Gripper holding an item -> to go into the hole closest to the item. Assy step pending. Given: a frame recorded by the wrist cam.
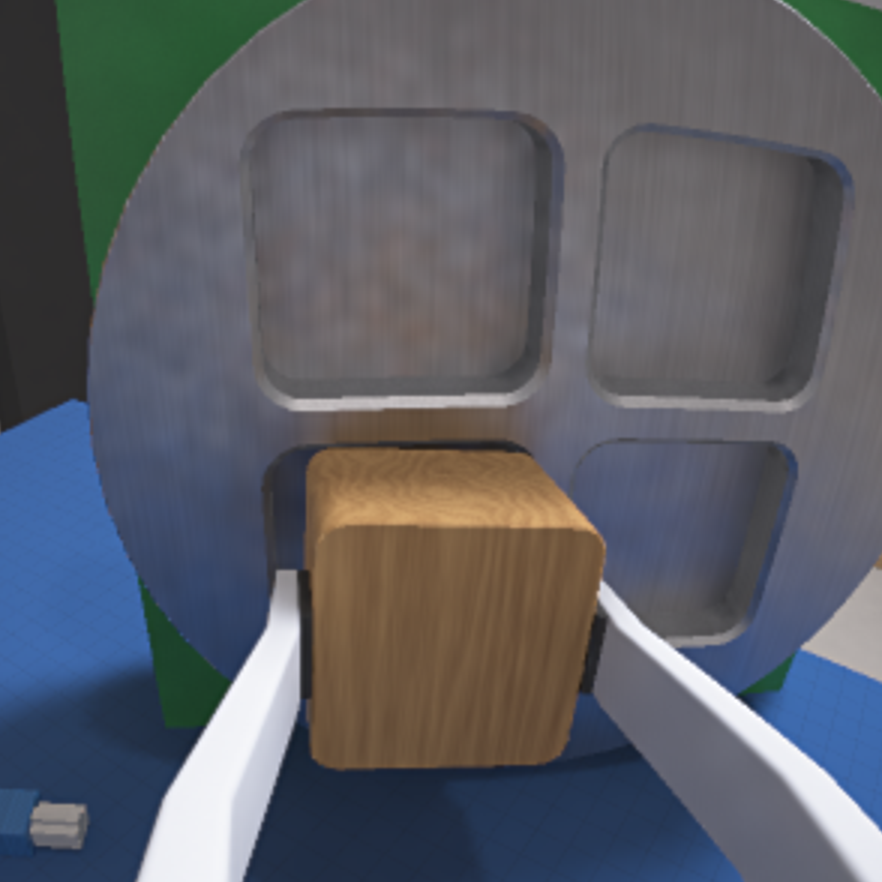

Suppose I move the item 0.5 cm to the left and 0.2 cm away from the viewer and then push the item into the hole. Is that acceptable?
Not yet. Swing the item's rear end 2 degrees to the left and 9 degrees away from the viewer, pivoting on its leading end. Roll it 3 degrees anticlockwise, as seen from its rear end. Then make that move, and push it straight in.
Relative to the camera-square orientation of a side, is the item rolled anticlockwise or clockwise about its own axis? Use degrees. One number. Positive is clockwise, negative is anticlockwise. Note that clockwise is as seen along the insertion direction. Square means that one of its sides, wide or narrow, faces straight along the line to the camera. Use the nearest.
+23
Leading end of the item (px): (419, 559)
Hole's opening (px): (400, 561)
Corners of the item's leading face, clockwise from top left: (306, 447), (542, 453), (514, 657), (302, 658)
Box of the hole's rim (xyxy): [267, 446, 534, 662]
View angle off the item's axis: 26 degrees
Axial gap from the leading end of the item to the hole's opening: 0.4 cm
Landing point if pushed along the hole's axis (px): (416, 549)
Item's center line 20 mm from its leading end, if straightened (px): (432, 609)
